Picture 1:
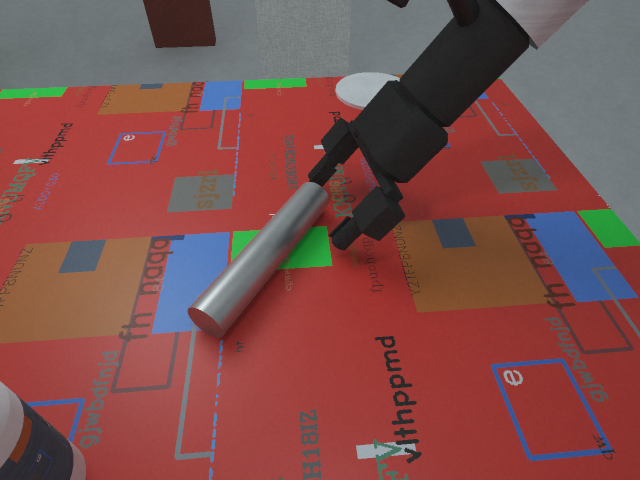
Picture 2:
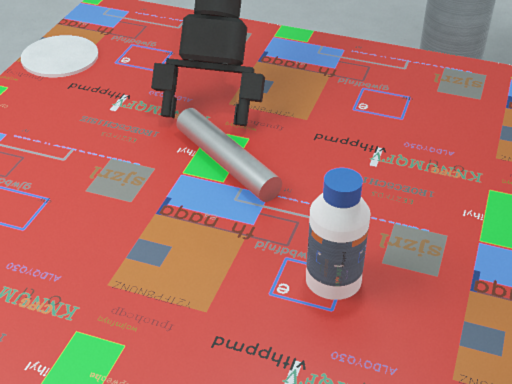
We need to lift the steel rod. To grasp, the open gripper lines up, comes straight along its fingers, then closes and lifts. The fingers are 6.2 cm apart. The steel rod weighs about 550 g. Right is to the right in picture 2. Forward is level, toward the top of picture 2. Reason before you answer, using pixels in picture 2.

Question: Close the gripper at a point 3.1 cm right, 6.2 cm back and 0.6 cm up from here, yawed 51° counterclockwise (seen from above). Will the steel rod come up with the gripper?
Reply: Open fingertips: (206, 168) and (258, 142)
Their height above the table: 1.6 cm
Way in: clear.
The fingers overlap it by 1.8 cm from their tips.
Width at the pads: 2.5 cm
Once gripped, the pads press on it about 5° from head-on.
Weight: about 550 g
Center of mass: (226, 152)
The pads can hold that.
Answer: Yes.
